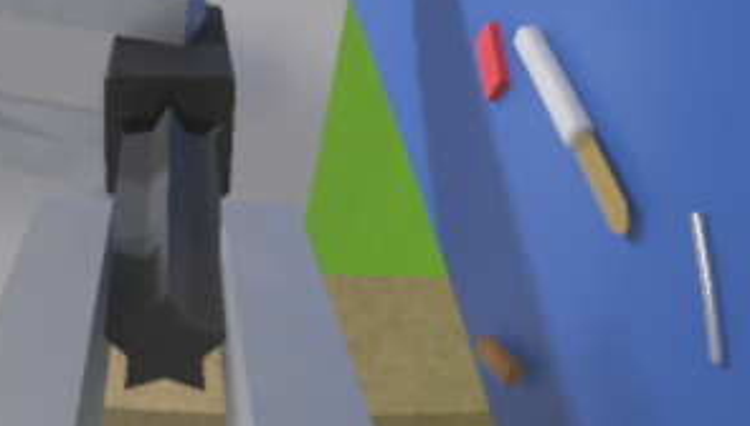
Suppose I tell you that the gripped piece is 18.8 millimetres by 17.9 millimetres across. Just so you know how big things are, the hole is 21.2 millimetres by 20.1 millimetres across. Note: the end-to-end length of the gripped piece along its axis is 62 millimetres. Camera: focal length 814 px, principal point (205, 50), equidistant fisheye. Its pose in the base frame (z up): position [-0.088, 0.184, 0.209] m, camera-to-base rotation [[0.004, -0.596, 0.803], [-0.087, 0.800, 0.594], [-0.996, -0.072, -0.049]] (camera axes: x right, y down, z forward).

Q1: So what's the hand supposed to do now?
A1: It's lined up and straight, so guide it straight in.
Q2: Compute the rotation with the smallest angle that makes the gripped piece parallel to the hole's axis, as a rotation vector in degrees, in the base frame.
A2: [0, 0, 0]
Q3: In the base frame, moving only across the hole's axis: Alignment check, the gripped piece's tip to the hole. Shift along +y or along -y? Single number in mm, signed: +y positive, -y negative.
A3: 0
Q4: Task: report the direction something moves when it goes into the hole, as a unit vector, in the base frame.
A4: [0.95, 0.30, 0.01]
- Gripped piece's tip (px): (168, 151)
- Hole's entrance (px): (168, 139)
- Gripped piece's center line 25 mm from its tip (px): (167, 213)
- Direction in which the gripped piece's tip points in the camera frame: [-0.03, -0.33, 0.94]
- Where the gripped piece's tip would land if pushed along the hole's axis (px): (168, 140)
